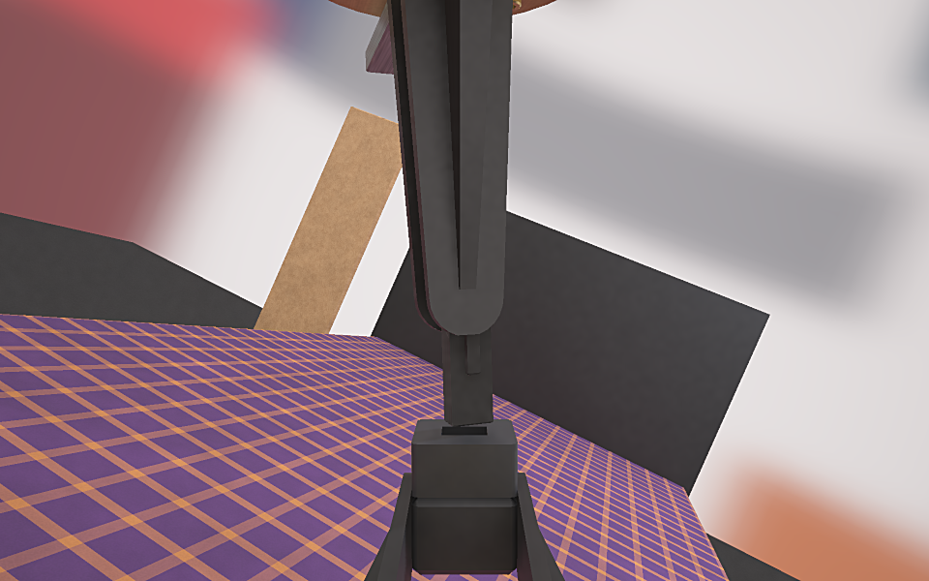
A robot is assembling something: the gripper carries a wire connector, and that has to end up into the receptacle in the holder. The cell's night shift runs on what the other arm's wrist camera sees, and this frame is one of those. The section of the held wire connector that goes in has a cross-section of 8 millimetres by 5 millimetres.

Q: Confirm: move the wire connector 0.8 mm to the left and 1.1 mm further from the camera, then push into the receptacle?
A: Not yet. That move goes the wrong way. Tilt the wire connector's tail end 3° nearer to the camera, pivoting on its tip. Twist it 19° clockwise, as seen from its tail end. Move the wire connector 0.8 mm to the left and 1.1 mm nearer to the camera. Then guide it straight in.
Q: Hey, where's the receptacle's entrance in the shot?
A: (464, 430)
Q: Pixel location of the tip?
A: (468, 422)
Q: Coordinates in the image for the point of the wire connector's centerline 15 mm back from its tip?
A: (466, 342)
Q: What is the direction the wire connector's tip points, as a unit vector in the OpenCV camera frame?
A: [0.03, 1.00, 0.01]
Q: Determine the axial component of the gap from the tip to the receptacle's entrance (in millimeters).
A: 1.3 mm
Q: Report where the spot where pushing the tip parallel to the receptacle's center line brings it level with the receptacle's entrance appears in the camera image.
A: (468, 428)
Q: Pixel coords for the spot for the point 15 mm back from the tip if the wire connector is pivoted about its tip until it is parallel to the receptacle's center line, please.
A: (468, 342)
